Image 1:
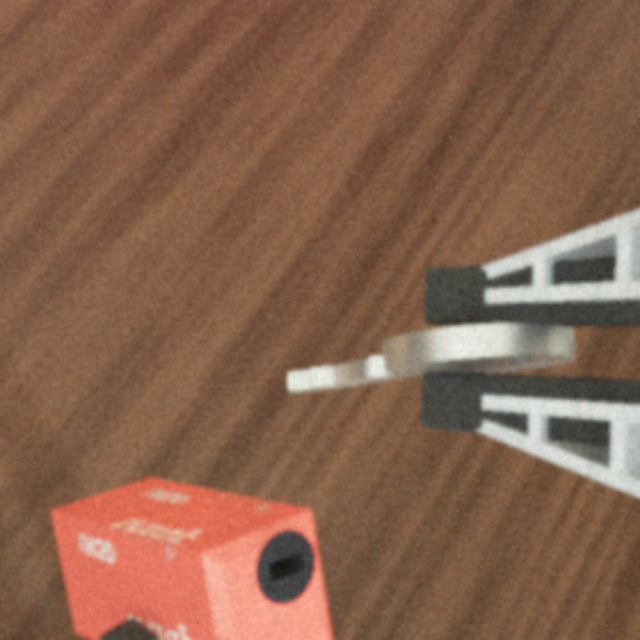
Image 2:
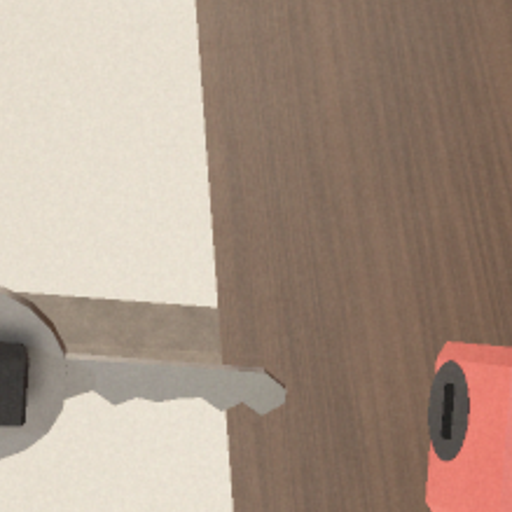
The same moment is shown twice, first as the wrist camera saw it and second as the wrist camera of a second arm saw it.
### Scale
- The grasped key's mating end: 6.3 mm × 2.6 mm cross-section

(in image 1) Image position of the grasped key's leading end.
(293, 383)

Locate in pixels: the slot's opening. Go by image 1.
(286, 567)

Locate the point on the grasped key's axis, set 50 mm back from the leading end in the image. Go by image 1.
(542, 340)

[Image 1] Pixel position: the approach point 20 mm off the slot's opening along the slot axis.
(366, 588)

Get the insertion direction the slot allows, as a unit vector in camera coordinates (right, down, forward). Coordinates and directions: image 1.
[-0.66, -0.02, 0.75]

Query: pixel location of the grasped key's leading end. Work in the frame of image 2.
(284, 393)

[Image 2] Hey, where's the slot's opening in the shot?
(448, 411)

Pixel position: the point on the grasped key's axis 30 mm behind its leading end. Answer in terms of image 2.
(50, 377)

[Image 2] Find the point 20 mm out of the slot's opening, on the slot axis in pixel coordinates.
(284, 402)

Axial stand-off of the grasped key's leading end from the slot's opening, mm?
11.3 mm

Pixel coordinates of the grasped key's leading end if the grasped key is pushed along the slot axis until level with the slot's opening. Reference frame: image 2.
(361, 398)

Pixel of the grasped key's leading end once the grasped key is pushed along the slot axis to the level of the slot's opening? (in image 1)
(249, 380)

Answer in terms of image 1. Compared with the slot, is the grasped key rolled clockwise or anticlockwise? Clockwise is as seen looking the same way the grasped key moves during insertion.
Clockwise

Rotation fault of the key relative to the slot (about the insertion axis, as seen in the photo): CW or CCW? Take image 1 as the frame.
CW

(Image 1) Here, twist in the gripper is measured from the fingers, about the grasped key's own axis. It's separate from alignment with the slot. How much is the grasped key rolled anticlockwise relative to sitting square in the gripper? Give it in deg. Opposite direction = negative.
0

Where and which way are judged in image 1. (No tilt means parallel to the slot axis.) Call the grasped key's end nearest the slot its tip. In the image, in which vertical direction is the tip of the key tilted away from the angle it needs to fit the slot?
Down

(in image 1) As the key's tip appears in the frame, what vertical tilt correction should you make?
Tip tilted up

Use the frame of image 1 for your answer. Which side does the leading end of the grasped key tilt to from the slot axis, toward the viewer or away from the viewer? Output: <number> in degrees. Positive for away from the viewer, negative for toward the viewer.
3

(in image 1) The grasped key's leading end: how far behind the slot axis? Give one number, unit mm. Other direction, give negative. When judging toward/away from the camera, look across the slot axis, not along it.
-13.8

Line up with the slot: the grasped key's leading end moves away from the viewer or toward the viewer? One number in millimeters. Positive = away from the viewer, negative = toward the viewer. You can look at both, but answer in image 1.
13.8
